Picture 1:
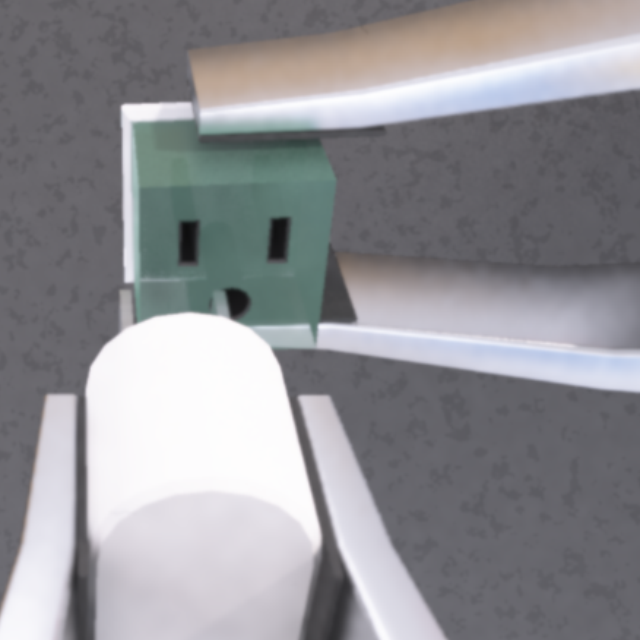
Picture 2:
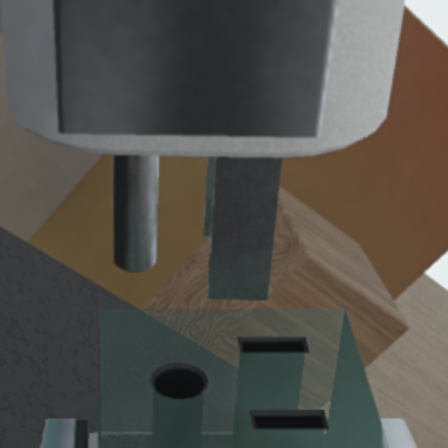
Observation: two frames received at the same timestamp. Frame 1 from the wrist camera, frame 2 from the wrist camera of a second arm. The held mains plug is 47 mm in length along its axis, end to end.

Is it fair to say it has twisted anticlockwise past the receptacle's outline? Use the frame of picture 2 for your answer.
No
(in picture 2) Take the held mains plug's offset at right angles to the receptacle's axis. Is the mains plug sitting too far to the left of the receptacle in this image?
Yes
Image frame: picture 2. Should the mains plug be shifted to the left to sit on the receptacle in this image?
No
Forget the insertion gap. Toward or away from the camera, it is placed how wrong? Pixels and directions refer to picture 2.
Too far away from the camera
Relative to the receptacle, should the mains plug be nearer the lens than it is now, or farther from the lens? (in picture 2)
Nearer
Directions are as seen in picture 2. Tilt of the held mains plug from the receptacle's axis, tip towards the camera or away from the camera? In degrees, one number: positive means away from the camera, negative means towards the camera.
0
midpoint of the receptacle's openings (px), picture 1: [232, 271]
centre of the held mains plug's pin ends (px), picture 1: [168, 336]
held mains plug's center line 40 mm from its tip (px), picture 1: [194, 560]
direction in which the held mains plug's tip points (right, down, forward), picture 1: [0.02, -0.59, 0.81]
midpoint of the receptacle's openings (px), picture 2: [233, 380]
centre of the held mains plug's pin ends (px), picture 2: [187, 264]
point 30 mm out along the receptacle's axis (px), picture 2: [254, 125]
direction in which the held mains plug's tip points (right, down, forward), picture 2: [0.00, 0.82, 0.57]
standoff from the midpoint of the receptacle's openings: 8.6 mm
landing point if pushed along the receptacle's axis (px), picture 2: [184, 327]
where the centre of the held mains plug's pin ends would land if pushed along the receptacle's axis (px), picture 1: [164, 300]
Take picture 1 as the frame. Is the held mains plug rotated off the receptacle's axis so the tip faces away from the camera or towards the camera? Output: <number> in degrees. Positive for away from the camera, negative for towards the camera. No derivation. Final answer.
0
